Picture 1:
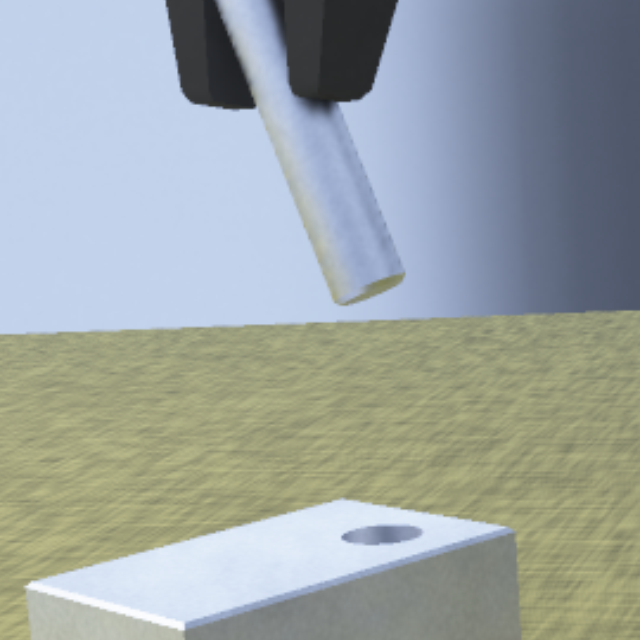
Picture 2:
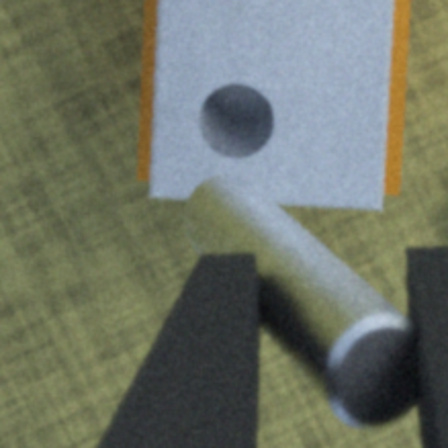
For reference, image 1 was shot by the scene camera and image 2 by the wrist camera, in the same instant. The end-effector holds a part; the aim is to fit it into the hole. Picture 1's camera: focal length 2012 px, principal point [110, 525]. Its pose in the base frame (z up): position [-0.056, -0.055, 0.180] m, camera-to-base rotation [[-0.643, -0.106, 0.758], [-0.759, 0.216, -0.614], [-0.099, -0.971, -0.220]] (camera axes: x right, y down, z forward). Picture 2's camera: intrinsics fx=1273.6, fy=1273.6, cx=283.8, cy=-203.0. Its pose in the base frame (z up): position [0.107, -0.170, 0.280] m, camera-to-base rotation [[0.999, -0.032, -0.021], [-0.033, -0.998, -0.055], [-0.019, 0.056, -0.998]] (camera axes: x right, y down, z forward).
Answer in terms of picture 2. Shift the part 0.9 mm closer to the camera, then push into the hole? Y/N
No. Swing the part's rear end 20° left and 7° farther from the camera, pivoting on its leading end. Then make that move, and guide it straight in.
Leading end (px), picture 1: [371, 293]
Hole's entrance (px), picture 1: [382, 534]
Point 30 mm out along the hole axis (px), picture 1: [363, 270]
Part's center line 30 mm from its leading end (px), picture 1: [273, 43]
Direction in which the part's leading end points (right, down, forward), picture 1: [0.36, 0.93, -0.05]
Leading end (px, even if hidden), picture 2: [221, 213]
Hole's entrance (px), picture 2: [236, 121]
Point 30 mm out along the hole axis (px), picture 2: [219, 214]
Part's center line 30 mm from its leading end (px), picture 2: [334, 328]
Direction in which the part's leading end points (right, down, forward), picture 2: [-0.35, 0.00, 0.94]
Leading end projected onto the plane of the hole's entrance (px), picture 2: [236, 128]
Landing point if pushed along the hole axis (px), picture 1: [388, 532]
